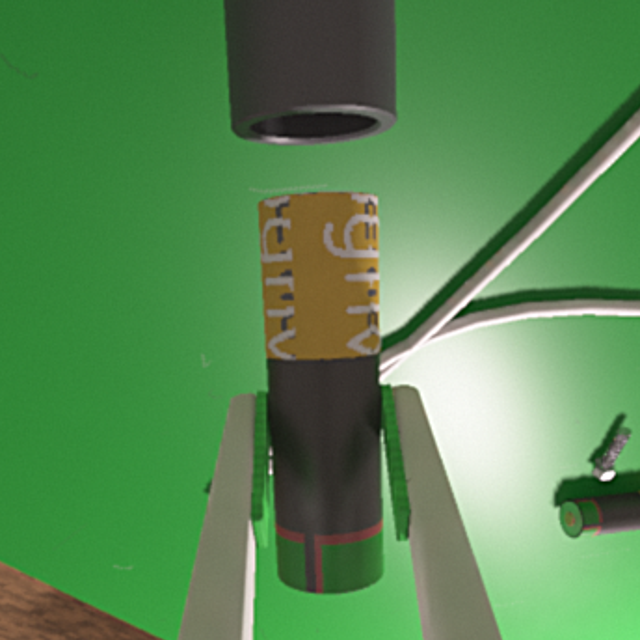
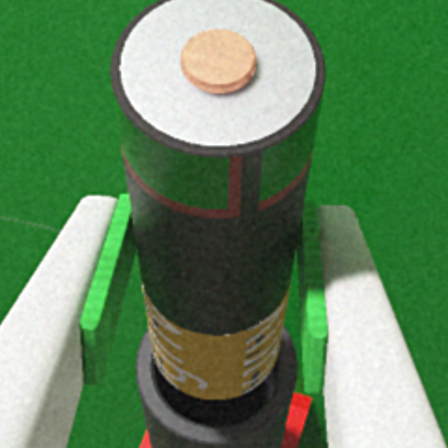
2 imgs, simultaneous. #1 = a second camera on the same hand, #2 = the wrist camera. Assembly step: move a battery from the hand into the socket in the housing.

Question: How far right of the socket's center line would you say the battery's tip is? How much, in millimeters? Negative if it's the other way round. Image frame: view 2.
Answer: 0

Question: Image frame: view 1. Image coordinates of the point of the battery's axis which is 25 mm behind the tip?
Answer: (322, 343)

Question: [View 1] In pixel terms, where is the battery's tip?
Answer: (317, 199)

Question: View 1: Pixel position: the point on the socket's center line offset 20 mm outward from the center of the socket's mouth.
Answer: (317, 250)

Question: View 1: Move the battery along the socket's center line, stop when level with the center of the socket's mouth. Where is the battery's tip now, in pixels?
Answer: (315, 129)

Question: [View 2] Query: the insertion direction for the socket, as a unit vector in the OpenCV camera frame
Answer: [-0.03, 0.47, 0.88]

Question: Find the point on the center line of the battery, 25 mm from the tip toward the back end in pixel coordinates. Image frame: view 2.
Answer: (216, 270)

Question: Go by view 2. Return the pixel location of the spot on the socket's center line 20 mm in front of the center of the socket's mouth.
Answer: (217, 318)

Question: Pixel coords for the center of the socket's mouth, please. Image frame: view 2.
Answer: (217, 364)

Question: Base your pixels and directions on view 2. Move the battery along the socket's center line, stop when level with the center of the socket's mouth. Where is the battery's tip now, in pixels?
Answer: (215, 363)

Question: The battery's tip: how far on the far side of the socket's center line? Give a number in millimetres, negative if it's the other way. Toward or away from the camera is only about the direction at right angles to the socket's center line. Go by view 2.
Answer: 0

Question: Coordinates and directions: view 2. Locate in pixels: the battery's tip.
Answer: (215, 339)

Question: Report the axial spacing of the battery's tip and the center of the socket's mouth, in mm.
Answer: 11 mm

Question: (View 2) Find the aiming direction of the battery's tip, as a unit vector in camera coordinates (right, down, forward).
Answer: [-0.03, 0.47, 0.88]

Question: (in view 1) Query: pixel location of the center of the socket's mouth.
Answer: (313, 129)

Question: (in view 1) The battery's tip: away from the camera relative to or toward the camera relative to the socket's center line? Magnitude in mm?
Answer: 0 mm
